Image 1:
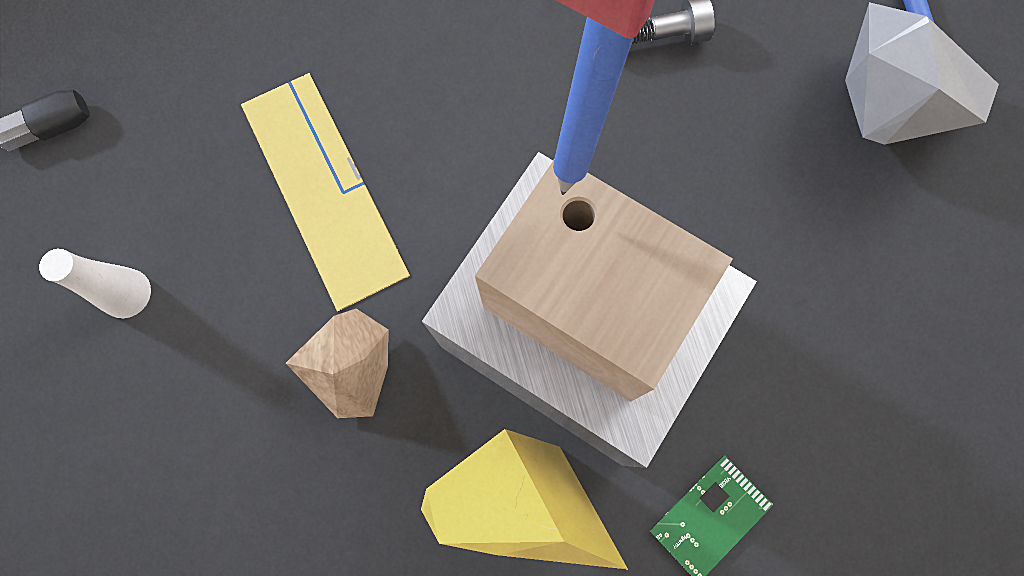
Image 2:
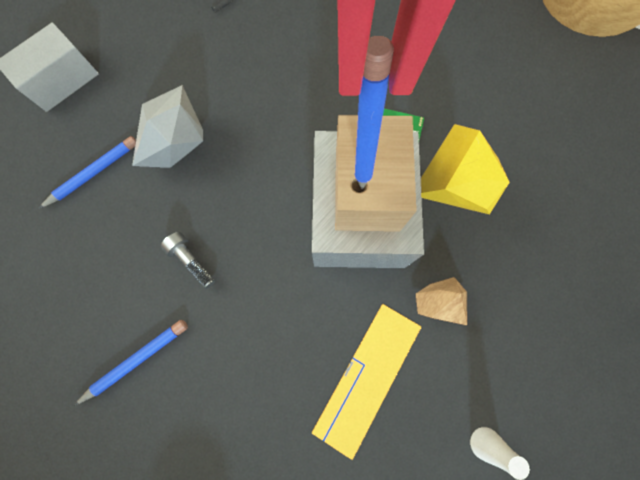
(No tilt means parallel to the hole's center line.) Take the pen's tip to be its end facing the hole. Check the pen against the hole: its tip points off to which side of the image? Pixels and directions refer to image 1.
Left
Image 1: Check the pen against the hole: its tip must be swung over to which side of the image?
Right
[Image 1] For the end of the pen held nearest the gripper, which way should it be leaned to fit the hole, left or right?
left
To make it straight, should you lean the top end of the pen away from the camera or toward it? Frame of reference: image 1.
toward
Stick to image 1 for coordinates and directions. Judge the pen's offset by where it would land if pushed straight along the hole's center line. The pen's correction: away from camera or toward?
Toward the camera.
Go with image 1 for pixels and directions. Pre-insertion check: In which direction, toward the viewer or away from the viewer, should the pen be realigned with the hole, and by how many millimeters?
Toward the viewer, 1.8 mm
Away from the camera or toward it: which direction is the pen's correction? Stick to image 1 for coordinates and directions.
Toward the camera.
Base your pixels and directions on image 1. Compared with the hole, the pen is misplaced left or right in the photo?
Left
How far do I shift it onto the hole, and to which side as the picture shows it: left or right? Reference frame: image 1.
5.2 mm to the right
